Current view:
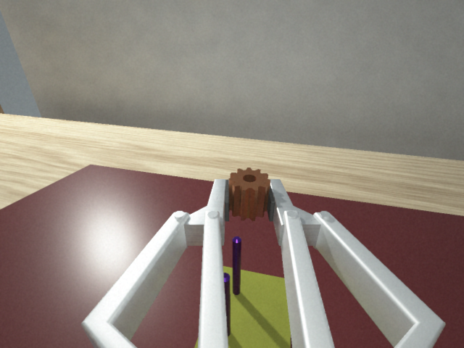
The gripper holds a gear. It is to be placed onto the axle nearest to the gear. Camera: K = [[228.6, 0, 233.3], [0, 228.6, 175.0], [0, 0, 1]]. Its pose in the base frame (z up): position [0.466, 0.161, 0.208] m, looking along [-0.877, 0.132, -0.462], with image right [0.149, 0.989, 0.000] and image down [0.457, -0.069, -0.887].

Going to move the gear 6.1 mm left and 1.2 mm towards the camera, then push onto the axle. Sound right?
No. Swing the gear's tail end 6 deg away from the camera, pivoting on its bottom. Then make that move, and slide it straight on.
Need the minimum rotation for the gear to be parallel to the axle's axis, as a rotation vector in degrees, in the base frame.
[0, -6, 0]
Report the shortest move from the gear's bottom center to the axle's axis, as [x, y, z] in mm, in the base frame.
[0.0, -6.2, 0.0]
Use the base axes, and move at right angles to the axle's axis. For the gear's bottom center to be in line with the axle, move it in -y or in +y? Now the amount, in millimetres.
-y, 6.2 mm
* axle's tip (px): [236, 237]
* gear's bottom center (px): [247, 207]
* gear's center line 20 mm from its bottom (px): [249, 179]
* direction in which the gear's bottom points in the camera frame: [-0.02, 0.84, 0.55]
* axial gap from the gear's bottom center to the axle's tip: 22.3 mm
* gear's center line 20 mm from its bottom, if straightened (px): [248, 177]
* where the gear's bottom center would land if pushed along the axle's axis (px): [246, 236]
